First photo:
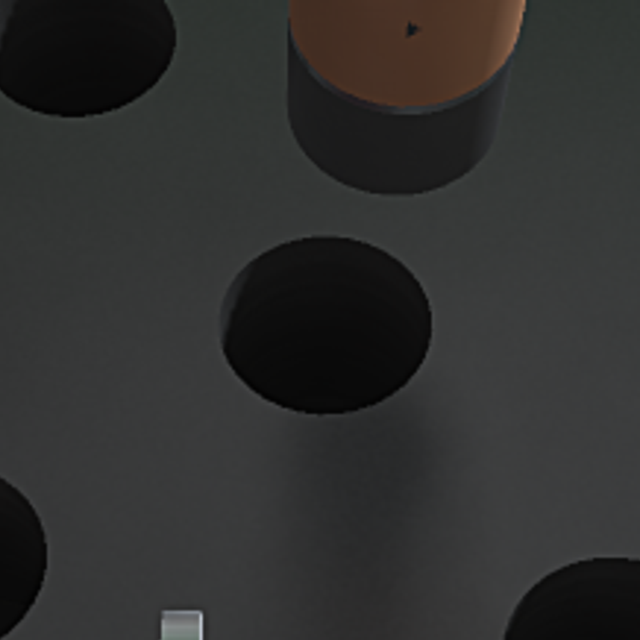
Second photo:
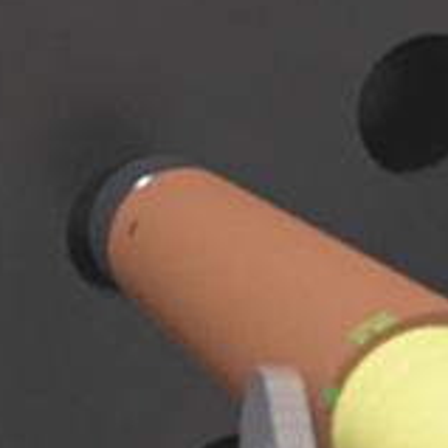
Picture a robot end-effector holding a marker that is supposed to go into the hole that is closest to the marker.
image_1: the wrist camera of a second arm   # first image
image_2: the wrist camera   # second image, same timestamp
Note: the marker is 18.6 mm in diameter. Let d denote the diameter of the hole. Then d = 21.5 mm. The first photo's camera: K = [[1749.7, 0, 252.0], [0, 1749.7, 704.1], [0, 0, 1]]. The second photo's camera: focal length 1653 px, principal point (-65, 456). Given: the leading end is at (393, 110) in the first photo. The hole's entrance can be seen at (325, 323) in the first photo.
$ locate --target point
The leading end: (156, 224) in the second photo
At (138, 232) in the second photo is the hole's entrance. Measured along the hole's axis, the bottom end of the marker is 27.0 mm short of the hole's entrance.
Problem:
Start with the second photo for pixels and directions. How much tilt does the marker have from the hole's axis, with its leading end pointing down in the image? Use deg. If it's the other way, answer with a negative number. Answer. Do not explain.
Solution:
0

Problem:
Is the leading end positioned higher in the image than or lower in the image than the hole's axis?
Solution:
higher

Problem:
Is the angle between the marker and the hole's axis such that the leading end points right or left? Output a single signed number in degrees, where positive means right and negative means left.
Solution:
-5
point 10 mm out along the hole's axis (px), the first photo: (326, 261)
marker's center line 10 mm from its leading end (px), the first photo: (402, 33)
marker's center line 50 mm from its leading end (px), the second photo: (274, 311)
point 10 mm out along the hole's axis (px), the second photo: (148, 245)
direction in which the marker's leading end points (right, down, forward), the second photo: [-0.12, -0.31, 0.94]
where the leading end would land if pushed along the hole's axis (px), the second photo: (127, 191)
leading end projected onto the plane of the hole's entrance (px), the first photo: (380, 297)

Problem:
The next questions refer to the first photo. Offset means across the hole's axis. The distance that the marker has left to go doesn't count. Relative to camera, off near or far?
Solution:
Far
